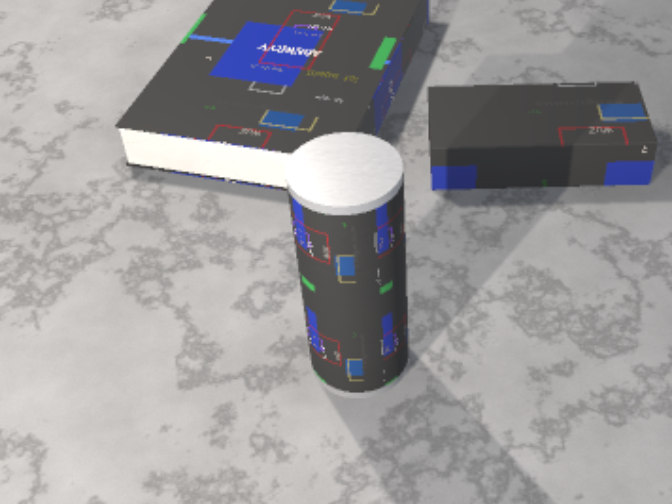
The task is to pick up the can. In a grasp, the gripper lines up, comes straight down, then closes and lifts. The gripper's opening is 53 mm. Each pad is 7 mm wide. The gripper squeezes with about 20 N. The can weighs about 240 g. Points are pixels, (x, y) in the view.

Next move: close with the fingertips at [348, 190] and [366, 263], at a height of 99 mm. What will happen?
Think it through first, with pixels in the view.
Way in: a finger hits the can at [336, 133].
Answer: A finger hits the can on the way in.
